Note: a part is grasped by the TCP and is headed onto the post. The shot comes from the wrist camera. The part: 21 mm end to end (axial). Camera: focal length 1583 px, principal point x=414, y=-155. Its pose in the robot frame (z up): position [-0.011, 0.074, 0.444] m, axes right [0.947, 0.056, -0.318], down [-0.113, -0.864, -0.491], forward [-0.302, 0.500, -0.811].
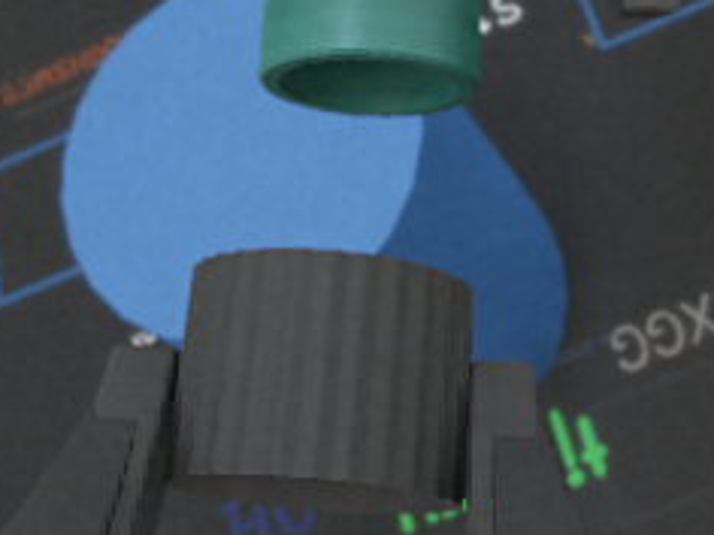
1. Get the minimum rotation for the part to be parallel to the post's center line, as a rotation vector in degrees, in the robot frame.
[3, 0, 1]

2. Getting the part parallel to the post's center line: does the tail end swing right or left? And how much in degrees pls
2 deg right
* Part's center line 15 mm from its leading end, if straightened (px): x=324, y=432

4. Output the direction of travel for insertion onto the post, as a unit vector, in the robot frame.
[0.01, 1.00, 0.08]

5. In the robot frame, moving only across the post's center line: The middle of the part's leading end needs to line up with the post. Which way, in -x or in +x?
+x

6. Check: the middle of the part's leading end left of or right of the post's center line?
Left
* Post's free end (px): x=368, y=87
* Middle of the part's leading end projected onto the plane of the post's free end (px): x=345, y=84
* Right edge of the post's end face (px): x=474, y=93
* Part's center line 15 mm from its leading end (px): x=319, y=430
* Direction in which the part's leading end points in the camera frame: [0.07, -0.88, 0.47]
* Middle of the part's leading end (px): x=333, y=284

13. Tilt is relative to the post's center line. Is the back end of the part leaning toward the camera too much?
Yes

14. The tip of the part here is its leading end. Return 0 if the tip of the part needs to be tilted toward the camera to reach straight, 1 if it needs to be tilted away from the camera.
0
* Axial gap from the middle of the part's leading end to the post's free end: 0.0222 m
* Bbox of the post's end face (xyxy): [262, 54, 474, 117]

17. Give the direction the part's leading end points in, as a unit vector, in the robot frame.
[0.02, 1.00, 0.02]
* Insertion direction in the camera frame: [0.04, -0.90, 0.43]
